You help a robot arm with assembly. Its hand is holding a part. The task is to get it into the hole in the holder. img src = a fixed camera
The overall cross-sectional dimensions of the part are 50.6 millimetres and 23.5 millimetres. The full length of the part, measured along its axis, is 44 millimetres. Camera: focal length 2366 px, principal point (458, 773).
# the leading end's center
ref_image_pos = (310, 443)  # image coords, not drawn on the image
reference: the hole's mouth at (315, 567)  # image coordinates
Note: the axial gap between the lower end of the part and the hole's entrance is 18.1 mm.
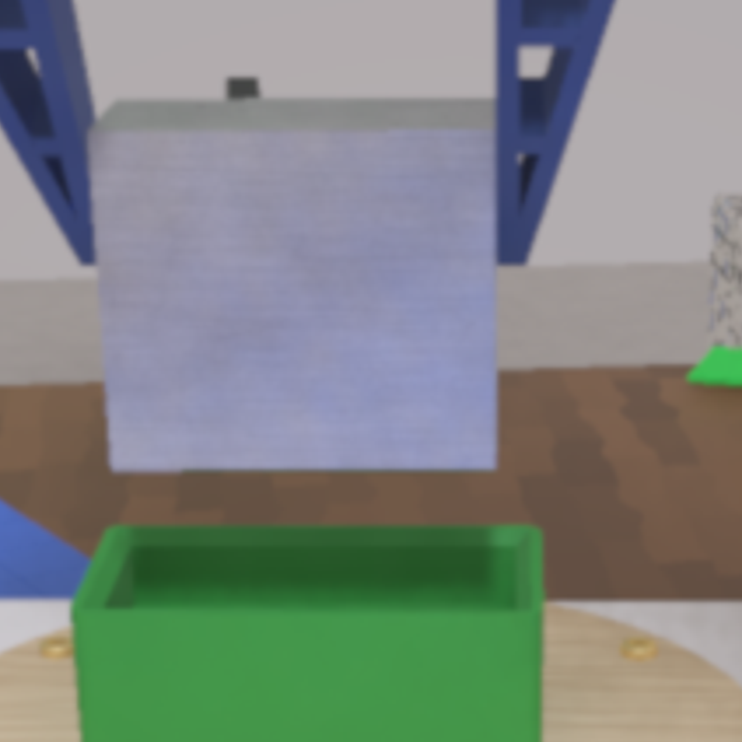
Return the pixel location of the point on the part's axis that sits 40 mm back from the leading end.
(299, 144)
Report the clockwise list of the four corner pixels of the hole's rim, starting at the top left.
(129, 532), (516, 533), (516, 605), (98, 604)
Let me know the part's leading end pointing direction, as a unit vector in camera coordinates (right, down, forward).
[0.01, 0.91, 0.43]
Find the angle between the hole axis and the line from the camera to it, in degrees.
70°
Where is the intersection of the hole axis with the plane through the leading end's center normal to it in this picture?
(310, 442)
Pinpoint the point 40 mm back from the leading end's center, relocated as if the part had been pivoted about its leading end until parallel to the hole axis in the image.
(300, 143)
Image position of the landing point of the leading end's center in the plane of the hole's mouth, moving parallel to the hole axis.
(314, 569)
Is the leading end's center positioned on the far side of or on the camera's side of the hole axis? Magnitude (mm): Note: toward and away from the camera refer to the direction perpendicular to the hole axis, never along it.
camera's side, 0.7 mm
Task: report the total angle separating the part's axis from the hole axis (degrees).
0°
